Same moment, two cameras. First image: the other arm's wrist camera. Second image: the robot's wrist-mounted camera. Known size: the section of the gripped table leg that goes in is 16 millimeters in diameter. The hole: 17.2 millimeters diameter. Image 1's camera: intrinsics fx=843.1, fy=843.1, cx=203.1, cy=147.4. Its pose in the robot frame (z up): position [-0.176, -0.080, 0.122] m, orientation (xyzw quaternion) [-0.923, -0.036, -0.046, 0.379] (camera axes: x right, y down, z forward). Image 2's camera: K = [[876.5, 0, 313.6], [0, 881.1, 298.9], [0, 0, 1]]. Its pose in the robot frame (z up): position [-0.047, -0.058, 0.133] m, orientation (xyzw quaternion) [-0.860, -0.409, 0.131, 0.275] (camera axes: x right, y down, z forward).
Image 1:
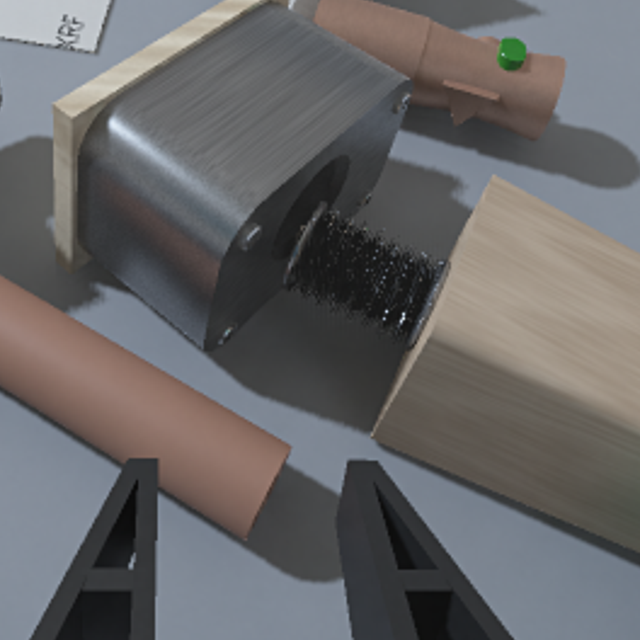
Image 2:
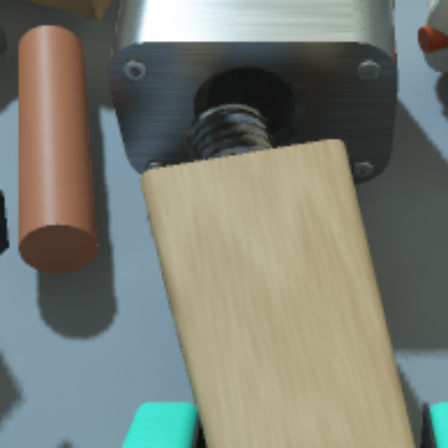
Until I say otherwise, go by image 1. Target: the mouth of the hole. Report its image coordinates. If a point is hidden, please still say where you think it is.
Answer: (311, 208)
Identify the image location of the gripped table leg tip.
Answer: (300, 244)
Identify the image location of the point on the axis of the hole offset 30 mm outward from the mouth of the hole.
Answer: (475, 321)
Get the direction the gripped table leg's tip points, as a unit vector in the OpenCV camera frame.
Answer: [-0.88, -0.41, 0.25]
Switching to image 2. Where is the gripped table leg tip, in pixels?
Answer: (227, 133)
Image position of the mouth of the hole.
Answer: (249, 110)
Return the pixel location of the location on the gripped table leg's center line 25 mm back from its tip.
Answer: (252, 234)
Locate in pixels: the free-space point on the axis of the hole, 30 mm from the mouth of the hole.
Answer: (241, 237)
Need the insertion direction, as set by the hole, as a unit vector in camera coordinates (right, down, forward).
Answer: [0.00, -0.81, 0.58]
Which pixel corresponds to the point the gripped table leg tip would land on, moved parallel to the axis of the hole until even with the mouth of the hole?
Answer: (228, 126)
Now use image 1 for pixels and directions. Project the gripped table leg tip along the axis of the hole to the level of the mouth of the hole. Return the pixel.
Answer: (292, 237)
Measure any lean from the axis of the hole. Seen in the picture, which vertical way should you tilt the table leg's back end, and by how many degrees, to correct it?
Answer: Down, 10°
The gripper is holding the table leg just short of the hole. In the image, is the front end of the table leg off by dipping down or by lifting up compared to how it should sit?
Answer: down
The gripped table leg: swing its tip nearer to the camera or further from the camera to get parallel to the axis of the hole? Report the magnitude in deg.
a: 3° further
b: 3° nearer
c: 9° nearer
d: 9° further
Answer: d
